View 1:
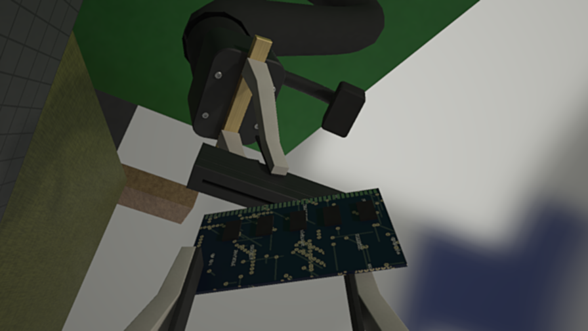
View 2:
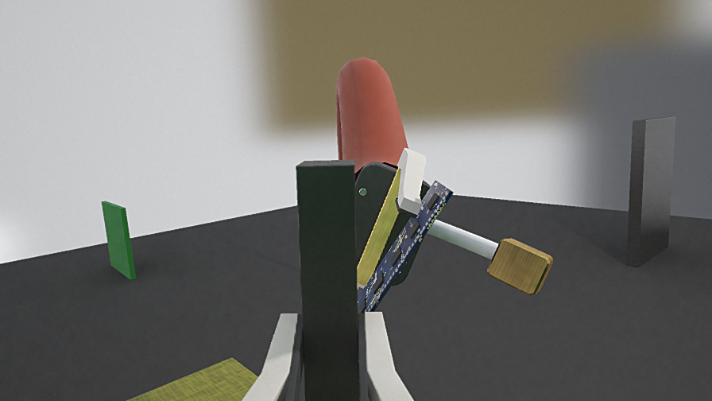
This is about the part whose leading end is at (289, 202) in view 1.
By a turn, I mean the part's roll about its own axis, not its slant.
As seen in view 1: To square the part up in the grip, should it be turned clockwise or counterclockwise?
clockwise

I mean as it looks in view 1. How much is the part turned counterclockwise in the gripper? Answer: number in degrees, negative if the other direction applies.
10

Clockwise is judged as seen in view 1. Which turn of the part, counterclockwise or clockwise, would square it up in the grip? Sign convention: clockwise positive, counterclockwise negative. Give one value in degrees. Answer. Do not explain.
10
